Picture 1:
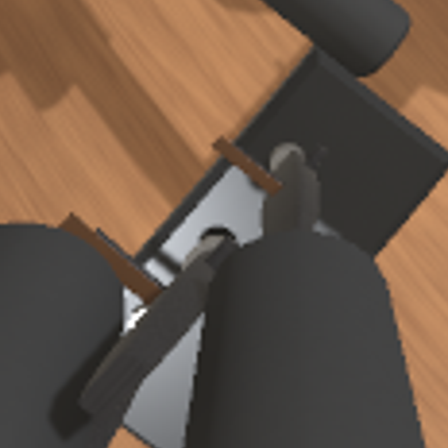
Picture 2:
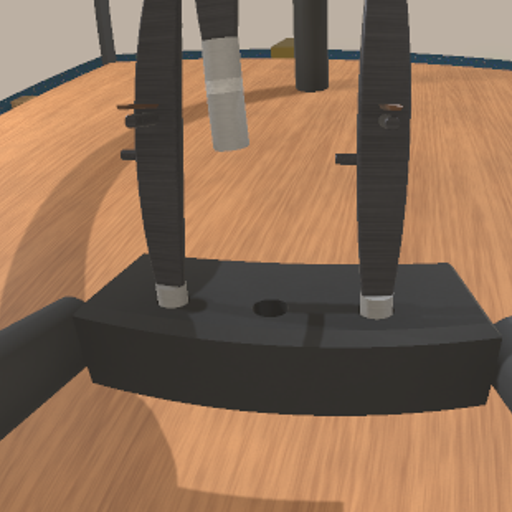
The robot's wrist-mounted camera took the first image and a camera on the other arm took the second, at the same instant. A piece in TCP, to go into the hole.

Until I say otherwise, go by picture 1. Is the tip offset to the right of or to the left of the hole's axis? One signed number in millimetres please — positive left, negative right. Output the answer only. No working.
-1.7
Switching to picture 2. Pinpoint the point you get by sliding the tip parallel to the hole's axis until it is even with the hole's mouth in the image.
x=240, y=311
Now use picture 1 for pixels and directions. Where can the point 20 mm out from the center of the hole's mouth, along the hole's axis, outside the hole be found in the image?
x=206, y=278
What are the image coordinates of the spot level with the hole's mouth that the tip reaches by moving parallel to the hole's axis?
x=228, y=215
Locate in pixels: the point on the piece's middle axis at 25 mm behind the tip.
x=196, y=281
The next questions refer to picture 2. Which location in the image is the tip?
x=231, y=147
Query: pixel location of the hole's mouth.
x=270, y=307
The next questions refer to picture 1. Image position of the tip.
x=216, y=255
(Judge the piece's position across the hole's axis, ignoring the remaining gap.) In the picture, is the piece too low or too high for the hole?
It's too high in the picture.
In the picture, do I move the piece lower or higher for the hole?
Move it lower in the picture.
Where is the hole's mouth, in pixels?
x=217, y=243
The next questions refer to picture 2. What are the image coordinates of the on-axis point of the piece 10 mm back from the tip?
x=223, y=75
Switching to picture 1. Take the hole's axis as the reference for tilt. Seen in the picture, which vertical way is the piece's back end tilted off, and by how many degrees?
Up, 8°
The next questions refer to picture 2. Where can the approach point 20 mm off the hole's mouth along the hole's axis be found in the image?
x=265, y=184
